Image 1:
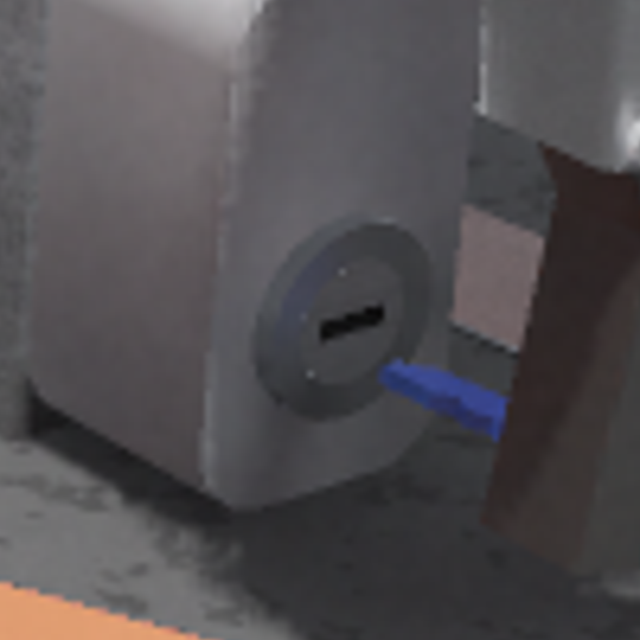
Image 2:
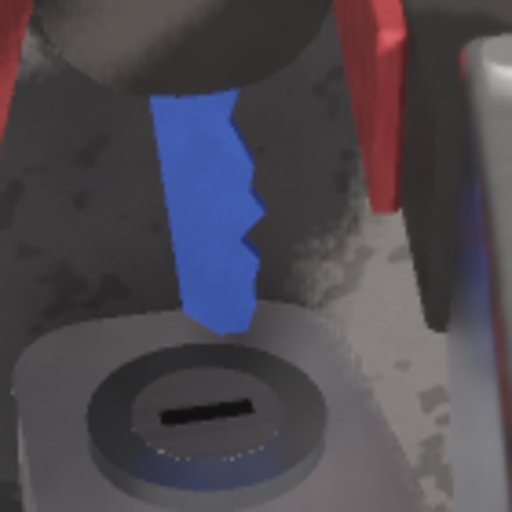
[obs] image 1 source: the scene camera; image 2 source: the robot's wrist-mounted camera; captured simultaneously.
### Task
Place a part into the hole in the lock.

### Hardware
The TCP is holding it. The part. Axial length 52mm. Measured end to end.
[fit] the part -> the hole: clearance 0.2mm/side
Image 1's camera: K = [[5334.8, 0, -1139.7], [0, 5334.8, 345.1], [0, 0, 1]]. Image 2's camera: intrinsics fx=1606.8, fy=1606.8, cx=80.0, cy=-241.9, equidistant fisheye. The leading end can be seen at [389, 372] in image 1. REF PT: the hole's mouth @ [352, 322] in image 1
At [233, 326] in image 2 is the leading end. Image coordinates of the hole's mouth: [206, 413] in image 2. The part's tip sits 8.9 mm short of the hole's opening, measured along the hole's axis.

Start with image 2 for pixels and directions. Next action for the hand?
Tilt the part's rear end 6 deg to the right, pivoting on its leading end. Twist it 12 deg anticlockwise, as seen from its rear end. Shift the part 2 mm to the left and 2 mm toward the viewer. Then slide it straight in.
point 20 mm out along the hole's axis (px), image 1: [485, 391]
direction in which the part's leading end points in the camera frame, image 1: [-0.57, -0.33, 0.75]
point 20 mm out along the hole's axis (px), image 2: [206, 242]
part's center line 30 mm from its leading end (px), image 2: [194, 51]
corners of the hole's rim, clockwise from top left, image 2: [158, 411], [249, 398], [255, 413], [162, 427]
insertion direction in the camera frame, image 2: [0.04, 0.96, 0.27]
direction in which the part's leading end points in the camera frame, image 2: [0.15, 0.94, 0.29]
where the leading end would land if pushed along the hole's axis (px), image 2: [232, 399]
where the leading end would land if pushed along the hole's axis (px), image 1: [330, 341]
